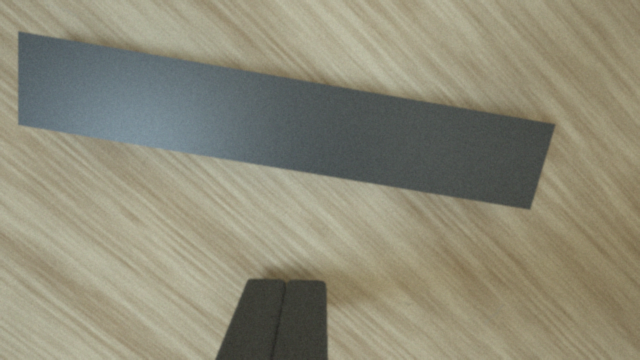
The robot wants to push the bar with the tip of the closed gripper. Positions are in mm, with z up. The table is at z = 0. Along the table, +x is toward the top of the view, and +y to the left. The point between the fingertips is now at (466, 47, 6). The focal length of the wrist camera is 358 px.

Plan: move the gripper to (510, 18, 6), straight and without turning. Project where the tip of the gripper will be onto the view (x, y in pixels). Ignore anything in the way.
(376, 166)

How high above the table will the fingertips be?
6 mm

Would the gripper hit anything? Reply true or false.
true

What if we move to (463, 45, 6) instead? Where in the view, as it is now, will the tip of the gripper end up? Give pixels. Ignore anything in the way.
(291, 306)
